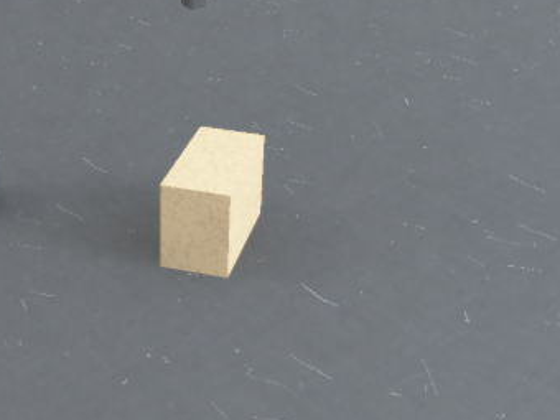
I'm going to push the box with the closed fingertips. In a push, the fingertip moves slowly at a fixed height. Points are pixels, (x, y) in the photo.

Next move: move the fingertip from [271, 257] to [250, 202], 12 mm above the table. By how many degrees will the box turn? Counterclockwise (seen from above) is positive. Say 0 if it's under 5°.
17
